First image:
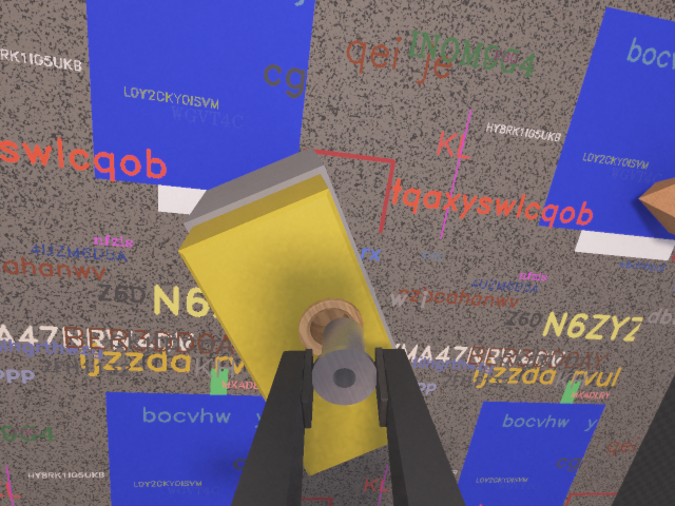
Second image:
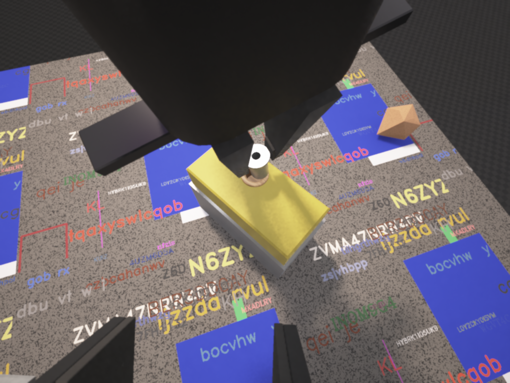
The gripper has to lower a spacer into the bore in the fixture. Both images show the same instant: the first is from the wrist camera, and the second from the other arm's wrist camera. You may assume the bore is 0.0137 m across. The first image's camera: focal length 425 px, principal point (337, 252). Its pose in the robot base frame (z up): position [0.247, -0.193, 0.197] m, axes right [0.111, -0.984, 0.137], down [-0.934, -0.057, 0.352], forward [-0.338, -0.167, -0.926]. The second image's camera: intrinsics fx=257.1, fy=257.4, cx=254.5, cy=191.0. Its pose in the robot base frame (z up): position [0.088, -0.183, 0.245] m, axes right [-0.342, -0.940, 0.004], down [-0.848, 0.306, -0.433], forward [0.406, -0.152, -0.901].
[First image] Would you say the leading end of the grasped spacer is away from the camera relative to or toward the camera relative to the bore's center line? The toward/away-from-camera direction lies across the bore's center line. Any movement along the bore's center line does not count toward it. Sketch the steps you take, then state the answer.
The first image: tip at (343, 335), bore at (331, 330)
The second image: tip at (259, 171), bore at (254, 173)
Let g be the gap along the axis, d the offset away from the first image's camera, and s the offset to the right in the first image
s ≈ 3.2 mm
In the first image it looks 2.7 mm out along the axis: 0.53 g + 0.85 d - 0.02 s = 2.7
In the second image it looks 1.5 mm out along the axis: 0.5 g - 0.67 d + 0.55 s = 1.5
Solving: g = 2.1 mm, d = 1.9 mm
Answer: away
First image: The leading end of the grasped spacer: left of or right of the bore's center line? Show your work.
Tip at (343, 335), bore at (331, 330)
Gap along the axis ≈ 2.1 mm
Pushed straight in, it lands at (342, 332)
Its miss has a component of 10.0 px right
Scale that way ≈ 3.11 px/mm
Offset = 10.0 / 3.11 = 3.2 mm
Answer: right
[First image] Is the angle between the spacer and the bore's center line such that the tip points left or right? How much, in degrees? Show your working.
Tip at (343, 335)
20 mm back along its center line: (344, 373)
If it were straight, that would be at (354, 374)
The difference has a component of 9.5 px left
At about 3.64 px/mm, that's 9.5 / 3.64 = 2.6 mm
Its tail end leans asin(2.6 / 20) = 7° that way, so its tip points right
Answer: right, 7°
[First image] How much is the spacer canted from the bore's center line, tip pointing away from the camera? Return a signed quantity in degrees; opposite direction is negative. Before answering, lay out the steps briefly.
If it were straight, the spacer would be seen about 33° from end-on
It's seen about 31° from end-on
Its tail end leans 33 - 31 = 2° toward the camera, so its tip points away from the camera
Answer: 2
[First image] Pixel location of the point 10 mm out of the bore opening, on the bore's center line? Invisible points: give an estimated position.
(335, 347)
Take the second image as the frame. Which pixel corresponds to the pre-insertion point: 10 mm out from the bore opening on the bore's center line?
(254, 166)
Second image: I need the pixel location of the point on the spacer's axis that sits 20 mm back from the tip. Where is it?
(256, 157)
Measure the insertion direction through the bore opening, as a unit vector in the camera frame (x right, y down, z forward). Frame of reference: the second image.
[0.00, 0.43, 0.90]
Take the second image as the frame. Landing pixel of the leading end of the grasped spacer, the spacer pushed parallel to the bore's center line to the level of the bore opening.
(259, 172)
